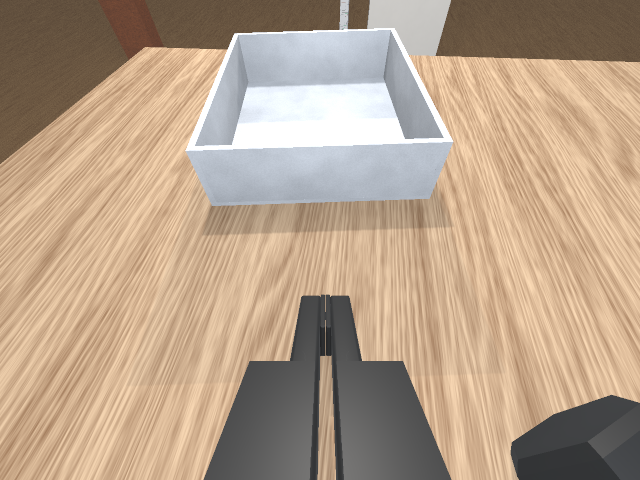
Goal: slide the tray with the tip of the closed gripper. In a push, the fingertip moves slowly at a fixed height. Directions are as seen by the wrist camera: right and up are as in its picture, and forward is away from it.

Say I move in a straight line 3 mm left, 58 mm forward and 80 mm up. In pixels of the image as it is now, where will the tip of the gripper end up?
(319, 167)

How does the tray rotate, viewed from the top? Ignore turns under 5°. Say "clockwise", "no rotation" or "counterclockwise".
no rotation

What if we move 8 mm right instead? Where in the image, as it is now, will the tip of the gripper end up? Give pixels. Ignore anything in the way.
(343, 307)
